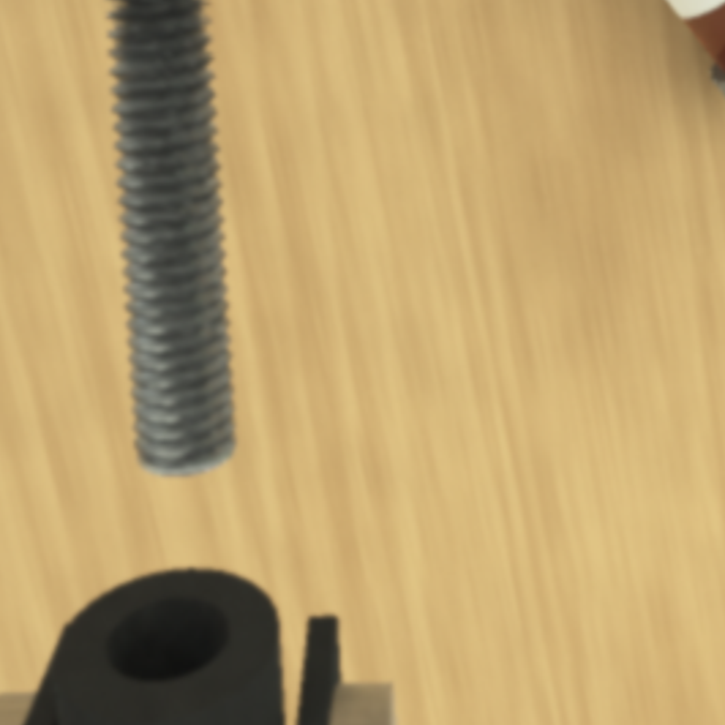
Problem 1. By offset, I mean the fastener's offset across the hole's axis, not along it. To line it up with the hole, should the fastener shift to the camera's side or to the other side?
the camera's side
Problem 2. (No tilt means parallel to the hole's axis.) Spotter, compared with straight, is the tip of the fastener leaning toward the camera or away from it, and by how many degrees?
Toward the camera, 3°
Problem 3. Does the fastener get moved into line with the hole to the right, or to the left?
left
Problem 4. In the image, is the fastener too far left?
No
